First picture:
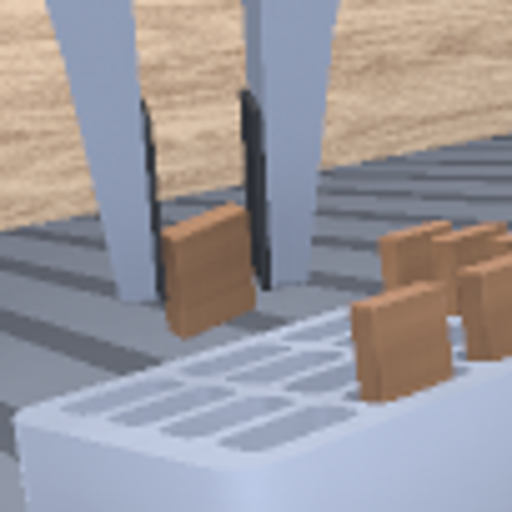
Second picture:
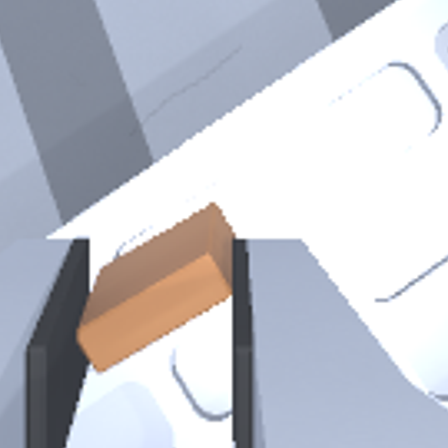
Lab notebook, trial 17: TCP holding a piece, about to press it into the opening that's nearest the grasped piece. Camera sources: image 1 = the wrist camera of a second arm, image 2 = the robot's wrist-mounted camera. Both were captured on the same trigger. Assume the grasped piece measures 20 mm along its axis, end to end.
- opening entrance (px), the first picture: (235, 359)
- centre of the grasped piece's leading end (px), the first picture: (212, 320)
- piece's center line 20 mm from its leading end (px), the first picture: (202, 220)
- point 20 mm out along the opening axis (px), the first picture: (220, 253)
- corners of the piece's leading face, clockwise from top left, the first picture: (166, 332), (239, 299), (258, 308), (184, 342)
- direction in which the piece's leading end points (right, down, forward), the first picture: [0.10, 0.91, 0.40]
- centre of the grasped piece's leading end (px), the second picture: (167, 252)
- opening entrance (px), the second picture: (197, 244)
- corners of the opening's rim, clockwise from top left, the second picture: (102, 258), (245, 160), (291, 231), (146, 331)
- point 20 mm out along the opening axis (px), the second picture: (185, 250)
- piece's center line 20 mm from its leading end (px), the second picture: (152, 315)
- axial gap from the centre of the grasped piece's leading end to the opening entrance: 8.0 mm
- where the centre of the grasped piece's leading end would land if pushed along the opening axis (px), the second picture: (173, 249)
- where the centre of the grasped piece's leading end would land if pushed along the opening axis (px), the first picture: (218, 363)
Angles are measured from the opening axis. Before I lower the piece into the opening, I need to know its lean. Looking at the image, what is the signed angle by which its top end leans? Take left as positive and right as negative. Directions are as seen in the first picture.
-2°
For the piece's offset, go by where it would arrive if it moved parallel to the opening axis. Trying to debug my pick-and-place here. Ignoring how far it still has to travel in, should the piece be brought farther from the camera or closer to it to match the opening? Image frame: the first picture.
Farther
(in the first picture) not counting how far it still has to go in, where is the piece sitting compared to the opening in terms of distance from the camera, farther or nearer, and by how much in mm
nearer, 0.9 mm
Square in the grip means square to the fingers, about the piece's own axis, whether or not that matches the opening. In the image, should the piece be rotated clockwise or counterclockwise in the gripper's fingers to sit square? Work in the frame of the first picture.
clockwise
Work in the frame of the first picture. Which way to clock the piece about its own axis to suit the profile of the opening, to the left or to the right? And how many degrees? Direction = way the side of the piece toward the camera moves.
right, 3°
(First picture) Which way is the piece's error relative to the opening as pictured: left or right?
Left
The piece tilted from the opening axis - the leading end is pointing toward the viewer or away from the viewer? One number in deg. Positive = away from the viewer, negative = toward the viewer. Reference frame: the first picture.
16
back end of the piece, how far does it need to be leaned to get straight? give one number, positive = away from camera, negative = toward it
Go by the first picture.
+16°
